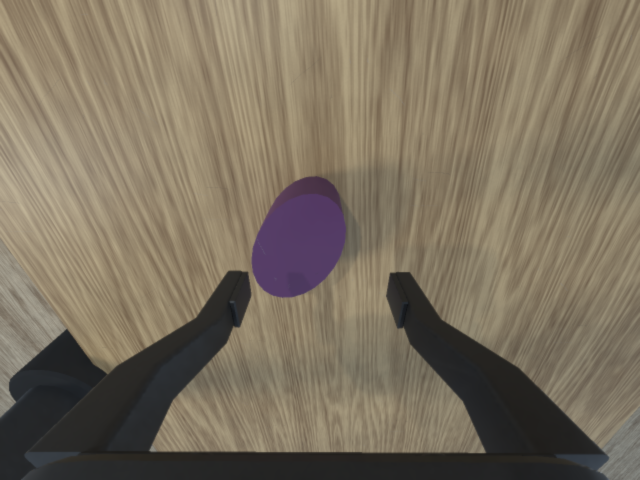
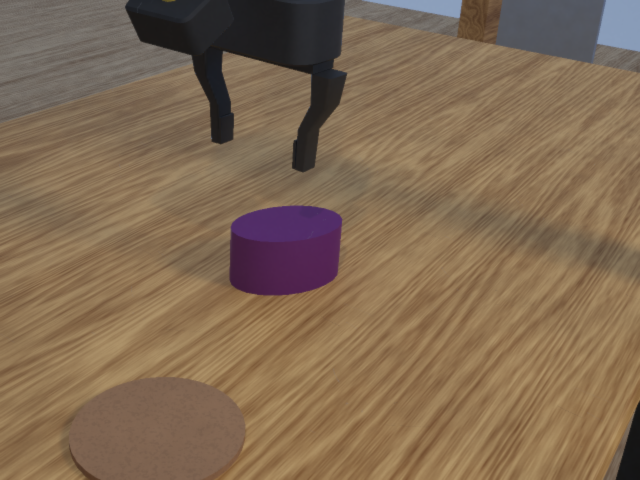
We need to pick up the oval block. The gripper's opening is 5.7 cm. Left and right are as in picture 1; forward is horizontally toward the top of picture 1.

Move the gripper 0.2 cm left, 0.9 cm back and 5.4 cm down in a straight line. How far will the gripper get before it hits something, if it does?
About 5.0 cm
